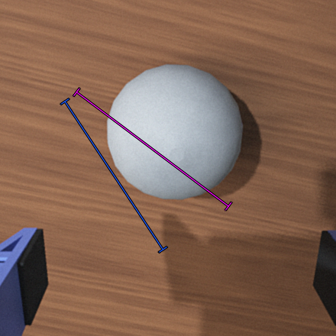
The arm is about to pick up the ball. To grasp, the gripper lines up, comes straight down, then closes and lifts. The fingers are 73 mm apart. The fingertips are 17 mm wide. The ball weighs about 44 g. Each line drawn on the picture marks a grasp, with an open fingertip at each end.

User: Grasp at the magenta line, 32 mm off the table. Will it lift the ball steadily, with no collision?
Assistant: Yes
